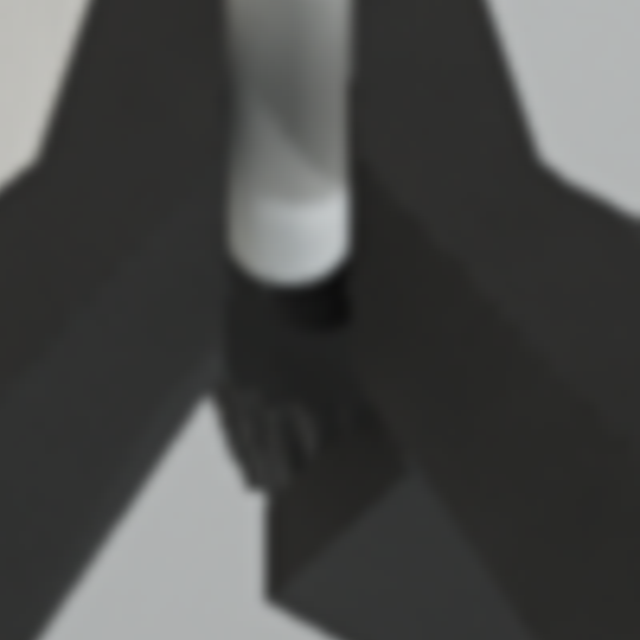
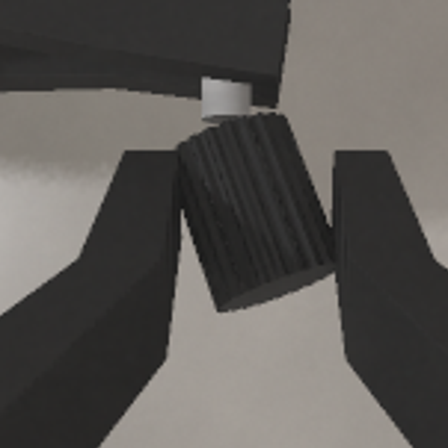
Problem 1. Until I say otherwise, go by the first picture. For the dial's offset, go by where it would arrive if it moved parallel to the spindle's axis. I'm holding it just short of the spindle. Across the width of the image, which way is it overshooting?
To the right.

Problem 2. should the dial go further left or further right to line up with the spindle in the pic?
further left

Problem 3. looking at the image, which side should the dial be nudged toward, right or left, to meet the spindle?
left

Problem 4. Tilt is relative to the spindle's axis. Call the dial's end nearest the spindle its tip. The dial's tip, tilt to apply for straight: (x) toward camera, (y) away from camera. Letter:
y

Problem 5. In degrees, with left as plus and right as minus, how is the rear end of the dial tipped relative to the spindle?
-6°

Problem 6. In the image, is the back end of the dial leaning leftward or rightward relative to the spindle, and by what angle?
Rightward, 6°
